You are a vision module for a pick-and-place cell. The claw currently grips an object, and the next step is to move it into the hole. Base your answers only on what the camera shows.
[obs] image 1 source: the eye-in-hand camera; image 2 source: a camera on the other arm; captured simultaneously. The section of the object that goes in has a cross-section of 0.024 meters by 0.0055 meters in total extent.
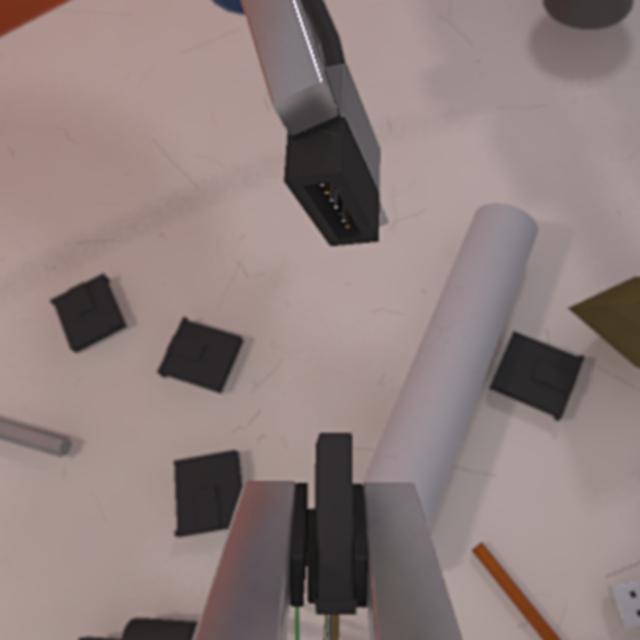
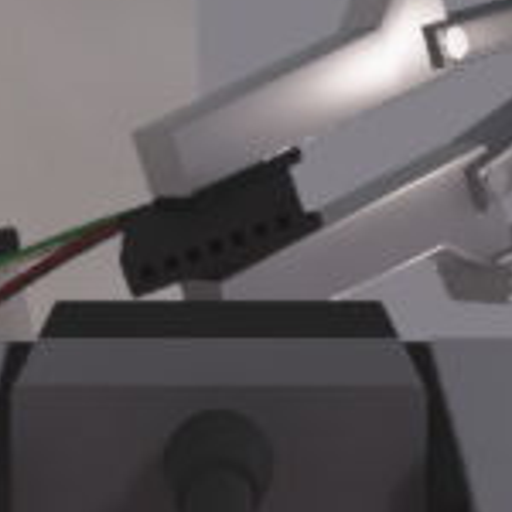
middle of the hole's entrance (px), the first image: [335, 213]
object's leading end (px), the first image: [331, 438]
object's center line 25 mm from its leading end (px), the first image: [331, 588]
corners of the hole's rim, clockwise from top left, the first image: [302, 185], [331, 181], [363, 237], [338, 240]
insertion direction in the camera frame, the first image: [0.05, -0.95, 0.32]
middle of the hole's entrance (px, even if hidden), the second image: [218, 364]
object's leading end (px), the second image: [215, 247]
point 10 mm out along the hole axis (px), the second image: [218, 333]
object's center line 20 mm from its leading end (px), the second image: [209, 212]
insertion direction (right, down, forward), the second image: [0.00, 0.03, -1.00]
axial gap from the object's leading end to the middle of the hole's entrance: 45.5 mm
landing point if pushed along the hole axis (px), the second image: [214, 354]
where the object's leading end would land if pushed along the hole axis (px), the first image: [340, 214]

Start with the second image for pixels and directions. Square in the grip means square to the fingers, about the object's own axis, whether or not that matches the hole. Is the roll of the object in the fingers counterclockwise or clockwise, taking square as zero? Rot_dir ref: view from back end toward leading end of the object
clockwise

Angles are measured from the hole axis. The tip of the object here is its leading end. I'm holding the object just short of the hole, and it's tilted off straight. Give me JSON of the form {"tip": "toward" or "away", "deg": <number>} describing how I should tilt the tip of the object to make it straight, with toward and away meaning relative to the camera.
{"tip": "toward", "deg": 2}

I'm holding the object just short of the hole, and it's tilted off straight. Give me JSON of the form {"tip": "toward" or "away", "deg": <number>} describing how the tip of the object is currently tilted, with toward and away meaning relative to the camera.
{"tip": "away", "deg": 2}

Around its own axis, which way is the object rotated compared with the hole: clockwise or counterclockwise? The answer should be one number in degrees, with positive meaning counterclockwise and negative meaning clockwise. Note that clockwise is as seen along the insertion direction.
-20

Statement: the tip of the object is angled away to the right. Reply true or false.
true

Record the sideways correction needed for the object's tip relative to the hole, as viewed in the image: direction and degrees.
Left, 3°

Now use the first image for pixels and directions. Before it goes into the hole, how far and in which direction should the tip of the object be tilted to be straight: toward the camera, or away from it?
2° away from the camera

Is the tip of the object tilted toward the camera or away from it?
toward

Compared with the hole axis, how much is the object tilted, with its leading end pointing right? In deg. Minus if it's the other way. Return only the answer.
-2

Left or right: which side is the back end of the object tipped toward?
Right
